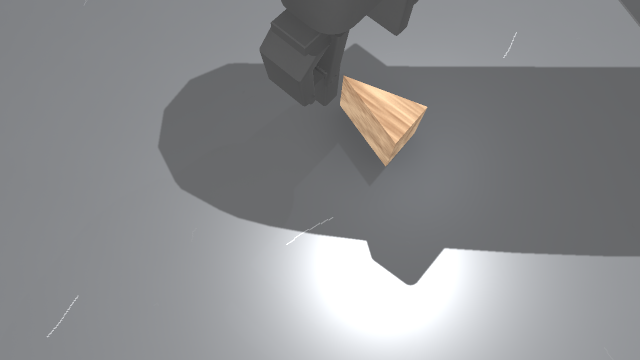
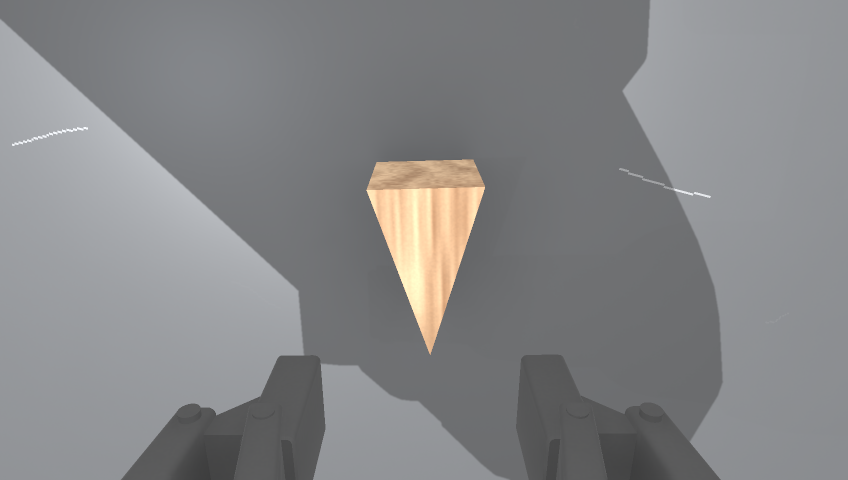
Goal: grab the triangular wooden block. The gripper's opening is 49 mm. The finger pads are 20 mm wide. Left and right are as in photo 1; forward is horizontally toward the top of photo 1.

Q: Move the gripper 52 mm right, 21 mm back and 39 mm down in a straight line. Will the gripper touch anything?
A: Yes.
